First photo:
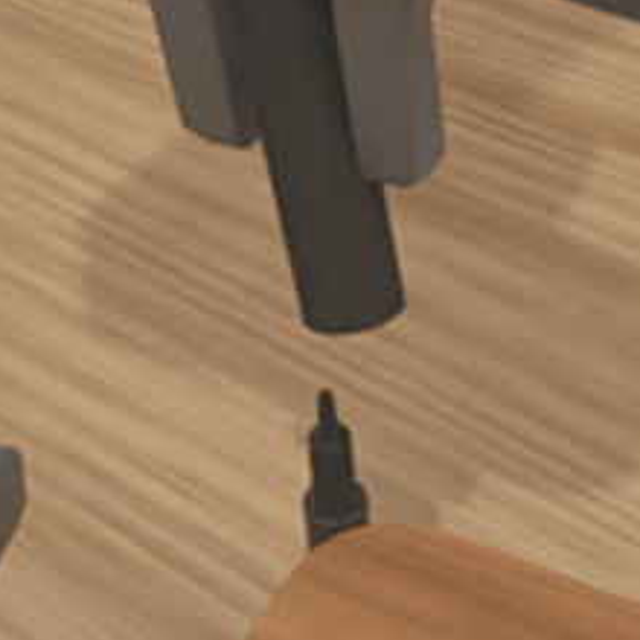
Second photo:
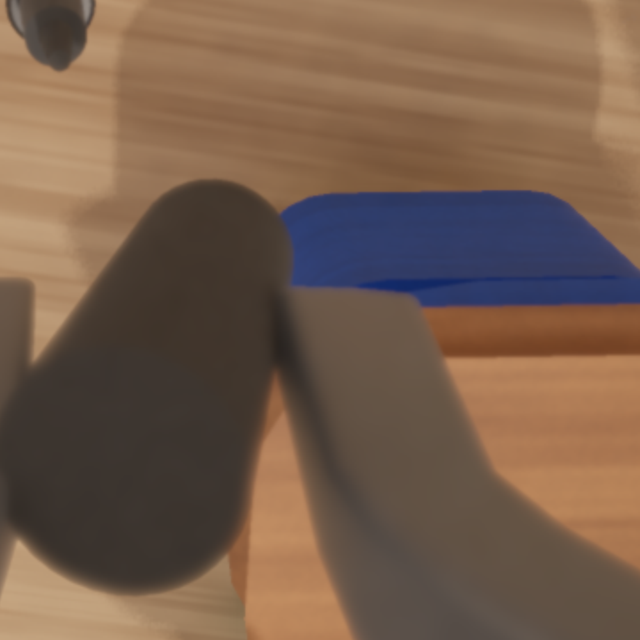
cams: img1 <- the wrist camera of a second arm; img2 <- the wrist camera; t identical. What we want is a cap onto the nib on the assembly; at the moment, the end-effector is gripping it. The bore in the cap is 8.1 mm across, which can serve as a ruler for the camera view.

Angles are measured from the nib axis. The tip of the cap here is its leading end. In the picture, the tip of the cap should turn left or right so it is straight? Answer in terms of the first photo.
left
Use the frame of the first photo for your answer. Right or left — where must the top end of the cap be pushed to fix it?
It must be pushed to the right.
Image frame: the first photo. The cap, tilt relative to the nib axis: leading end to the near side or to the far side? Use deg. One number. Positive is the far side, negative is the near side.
-17
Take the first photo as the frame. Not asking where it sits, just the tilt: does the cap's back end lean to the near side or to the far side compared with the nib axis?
far side
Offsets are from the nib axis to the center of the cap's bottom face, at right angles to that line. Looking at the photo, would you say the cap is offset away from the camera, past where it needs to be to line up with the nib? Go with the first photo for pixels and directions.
No
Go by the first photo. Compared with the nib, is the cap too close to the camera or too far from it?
Too close
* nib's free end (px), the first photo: [325, 393]
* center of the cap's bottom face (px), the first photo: [354, 312]
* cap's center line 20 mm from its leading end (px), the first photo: [317, 140]
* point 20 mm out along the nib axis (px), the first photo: [314, 272]
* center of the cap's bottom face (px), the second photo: [212, 256]
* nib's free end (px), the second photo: [59, 60]
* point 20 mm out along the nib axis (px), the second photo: [72, 137]
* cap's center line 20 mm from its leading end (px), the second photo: [176, 338]
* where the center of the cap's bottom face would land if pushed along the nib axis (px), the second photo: [171, 145]
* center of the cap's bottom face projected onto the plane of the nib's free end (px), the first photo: [364, 460]
